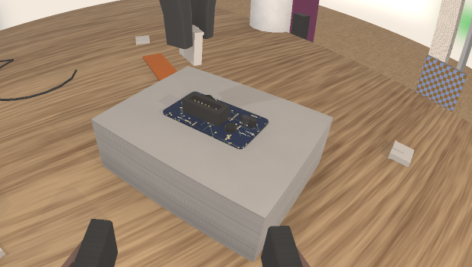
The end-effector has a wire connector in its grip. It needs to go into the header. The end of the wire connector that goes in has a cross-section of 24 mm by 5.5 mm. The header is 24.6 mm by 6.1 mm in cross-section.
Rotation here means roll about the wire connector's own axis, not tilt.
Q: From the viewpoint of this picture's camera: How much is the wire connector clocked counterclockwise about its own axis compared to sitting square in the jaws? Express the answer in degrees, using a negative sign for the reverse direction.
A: -27
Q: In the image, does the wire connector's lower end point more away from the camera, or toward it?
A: Away
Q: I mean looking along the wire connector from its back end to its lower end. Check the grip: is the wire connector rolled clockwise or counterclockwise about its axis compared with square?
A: Clockwise
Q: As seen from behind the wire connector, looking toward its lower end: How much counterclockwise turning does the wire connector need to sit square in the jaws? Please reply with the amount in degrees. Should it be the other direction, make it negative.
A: 27
